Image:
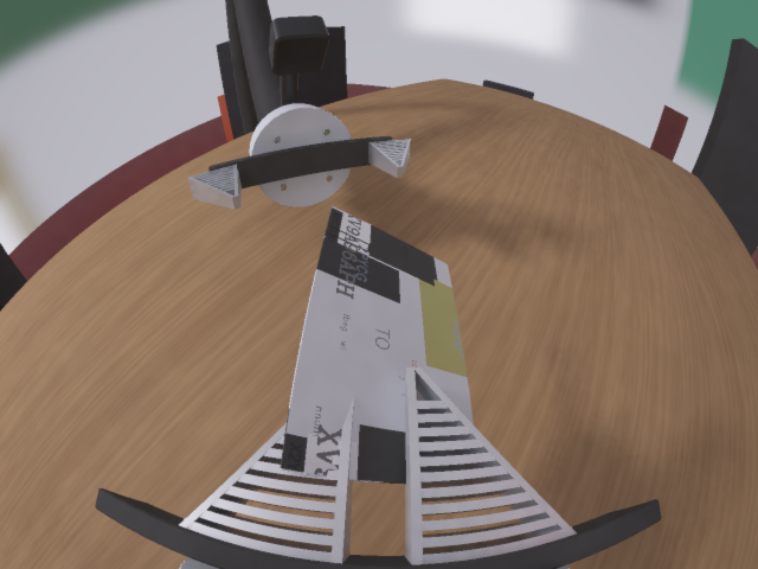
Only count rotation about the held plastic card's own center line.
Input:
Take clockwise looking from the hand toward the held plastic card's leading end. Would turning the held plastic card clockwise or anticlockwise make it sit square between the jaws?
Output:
anticlockwise

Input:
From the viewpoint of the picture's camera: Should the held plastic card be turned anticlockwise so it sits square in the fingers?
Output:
yes
